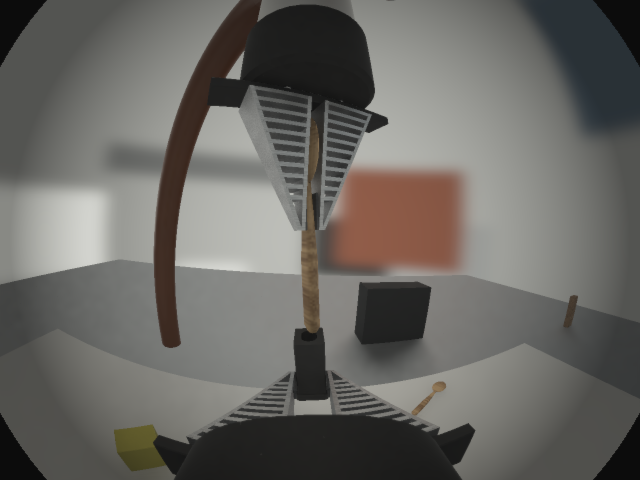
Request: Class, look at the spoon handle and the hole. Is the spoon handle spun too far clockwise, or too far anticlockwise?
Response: anticlockwise

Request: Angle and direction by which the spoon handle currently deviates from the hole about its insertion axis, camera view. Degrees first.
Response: 26.5° counterclockwise

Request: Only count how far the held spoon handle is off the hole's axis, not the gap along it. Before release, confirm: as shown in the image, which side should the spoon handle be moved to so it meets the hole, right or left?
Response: Left

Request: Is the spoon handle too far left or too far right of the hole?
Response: right

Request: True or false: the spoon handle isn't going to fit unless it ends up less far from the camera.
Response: True

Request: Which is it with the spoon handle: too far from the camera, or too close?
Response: Too far from the camera, 6.3 mm.
